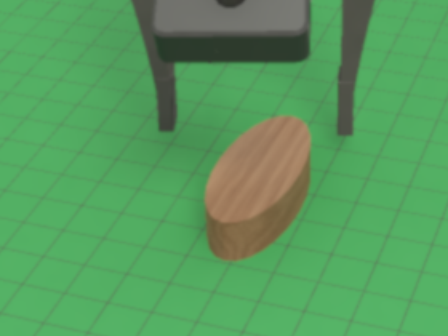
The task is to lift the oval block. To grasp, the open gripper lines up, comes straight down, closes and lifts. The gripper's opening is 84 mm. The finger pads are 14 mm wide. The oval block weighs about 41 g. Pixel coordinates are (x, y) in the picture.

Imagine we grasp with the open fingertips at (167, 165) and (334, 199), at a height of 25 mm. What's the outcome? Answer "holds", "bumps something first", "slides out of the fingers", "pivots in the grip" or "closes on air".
closes on air
